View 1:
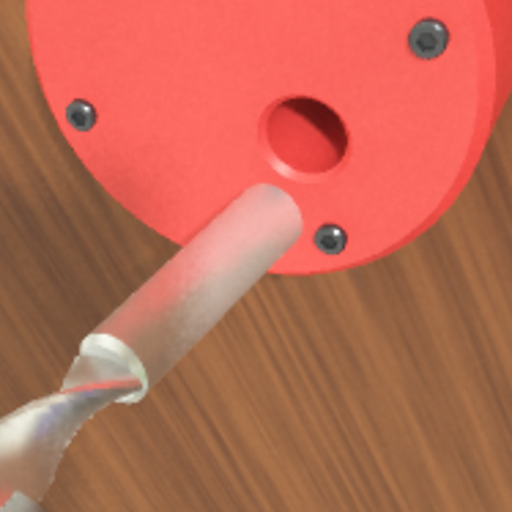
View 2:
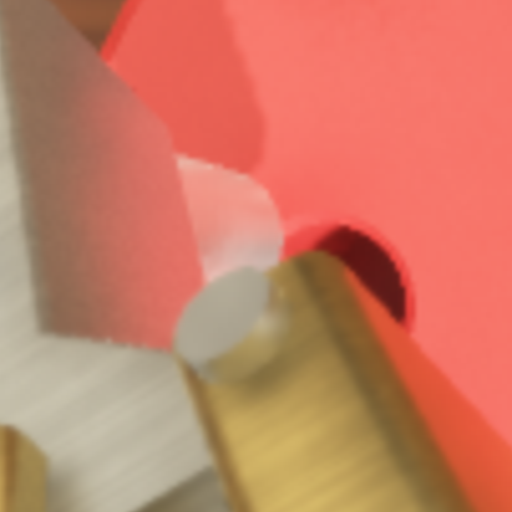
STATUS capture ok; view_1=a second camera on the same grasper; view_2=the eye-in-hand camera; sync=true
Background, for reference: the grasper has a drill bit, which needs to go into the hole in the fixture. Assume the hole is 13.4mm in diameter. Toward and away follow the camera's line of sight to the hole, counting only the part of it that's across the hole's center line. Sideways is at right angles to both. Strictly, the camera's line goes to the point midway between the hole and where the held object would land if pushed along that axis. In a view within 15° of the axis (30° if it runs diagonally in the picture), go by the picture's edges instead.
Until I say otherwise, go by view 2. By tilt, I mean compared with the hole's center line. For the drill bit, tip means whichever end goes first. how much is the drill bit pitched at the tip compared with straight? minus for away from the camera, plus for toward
-9°

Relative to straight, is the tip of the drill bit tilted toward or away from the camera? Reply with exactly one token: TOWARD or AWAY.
AWAY

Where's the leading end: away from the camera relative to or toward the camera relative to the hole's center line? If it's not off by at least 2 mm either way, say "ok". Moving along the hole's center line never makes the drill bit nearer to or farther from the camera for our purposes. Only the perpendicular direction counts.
Away

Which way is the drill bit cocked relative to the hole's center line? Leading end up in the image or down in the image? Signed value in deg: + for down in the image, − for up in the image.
4
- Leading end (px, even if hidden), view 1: (273, 213)
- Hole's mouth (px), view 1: (303, 140)
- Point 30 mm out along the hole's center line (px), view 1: (232, 252)
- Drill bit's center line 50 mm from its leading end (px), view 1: (92, 388)
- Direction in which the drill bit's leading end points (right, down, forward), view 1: [0.56, -0.60, 0.56]
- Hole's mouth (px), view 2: (326, 301)
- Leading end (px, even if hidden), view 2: (219, 236)
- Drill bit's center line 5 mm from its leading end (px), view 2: (206, 234)
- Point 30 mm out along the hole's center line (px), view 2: (203, 333)
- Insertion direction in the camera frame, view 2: [0.47, 0.02, 0.88]
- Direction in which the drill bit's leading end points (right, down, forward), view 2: [0.35, 0.12, 0.93]
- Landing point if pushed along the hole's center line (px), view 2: (251, 231)
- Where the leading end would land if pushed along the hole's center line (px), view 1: (291, 185)

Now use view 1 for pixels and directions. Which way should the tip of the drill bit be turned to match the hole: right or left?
Left
